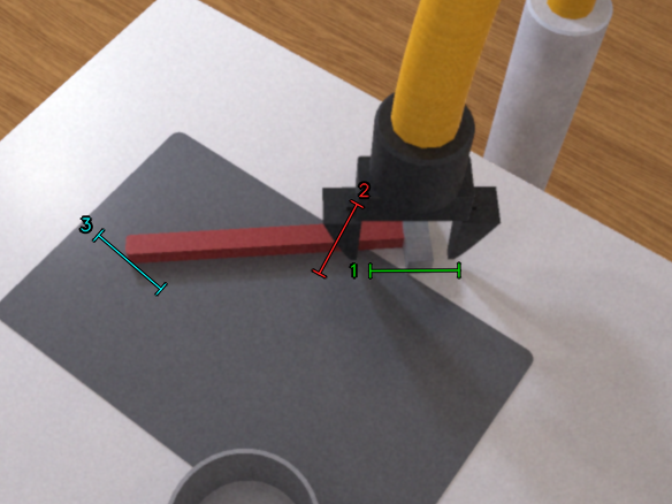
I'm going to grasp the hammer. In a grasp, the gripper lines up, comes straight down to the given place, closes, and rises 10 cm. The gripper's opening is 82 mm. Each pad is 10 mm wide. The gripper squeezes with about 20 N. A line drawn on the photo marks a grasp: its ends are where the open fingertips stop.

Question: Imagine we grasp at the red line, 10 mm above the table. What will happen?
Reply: It swings in the fingers, since they grip too far from its center of mass.
